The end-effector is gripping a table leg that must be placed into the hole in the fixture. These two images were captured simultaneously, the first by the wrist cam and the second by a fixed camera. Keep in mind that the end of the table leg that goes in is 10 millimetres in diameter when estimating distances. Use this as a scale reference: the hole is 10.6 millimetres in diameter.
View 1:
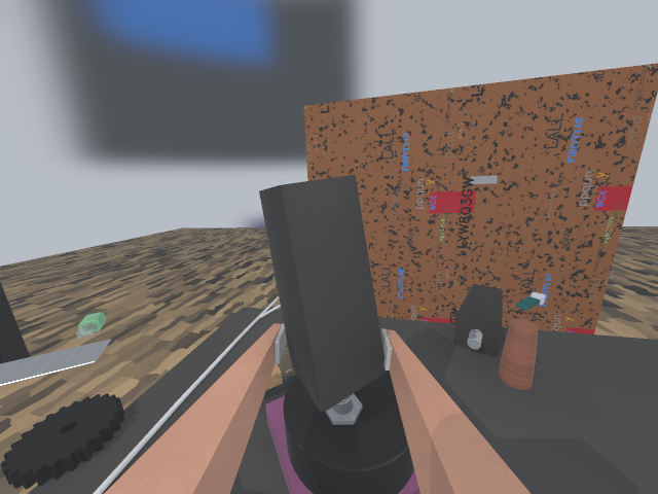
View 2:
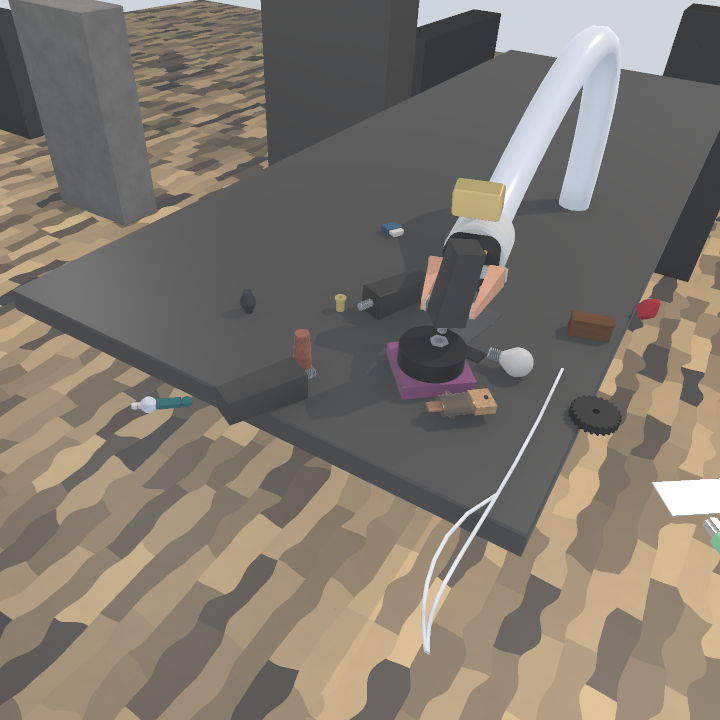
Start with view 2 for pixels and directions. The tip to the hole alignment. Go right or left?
left
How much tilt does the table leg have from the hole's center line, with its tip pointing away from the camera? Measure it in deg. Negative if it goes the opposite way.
0.9
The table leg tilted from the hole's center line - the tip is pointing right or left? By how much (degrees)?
left, 6.6°
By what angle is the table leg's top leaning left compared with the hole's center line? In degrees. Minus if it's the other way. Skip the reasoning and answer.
-6.6
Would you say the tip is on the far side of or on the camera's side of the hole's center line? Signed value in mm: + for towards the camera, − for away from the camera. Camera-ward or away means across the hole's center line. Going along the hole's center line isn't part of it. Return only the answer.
-3.8
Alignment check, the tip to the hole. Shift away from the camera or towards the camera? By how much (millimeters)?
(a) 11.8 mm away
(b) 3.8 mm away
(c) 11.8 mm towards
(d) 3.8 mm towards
d
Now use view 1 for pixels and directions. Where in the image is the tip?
(341, 396)
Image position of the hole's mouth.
(342, 404)
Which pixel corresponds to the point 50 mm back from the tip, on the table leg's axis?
(325, 302)
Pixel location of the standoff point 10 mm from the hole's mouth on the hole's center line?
(342, 388)
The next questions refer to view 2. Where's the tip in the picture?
(441, 330)
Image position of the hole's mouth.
(439, 340)
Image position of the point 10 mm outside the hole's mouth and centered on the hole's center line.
(440, 332)
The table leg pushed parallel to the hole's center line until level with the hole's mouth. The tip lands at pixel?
(440, 338)
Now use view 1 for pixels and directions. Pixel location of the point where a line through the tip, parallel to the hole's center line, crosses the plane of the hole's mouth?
(342, 411)
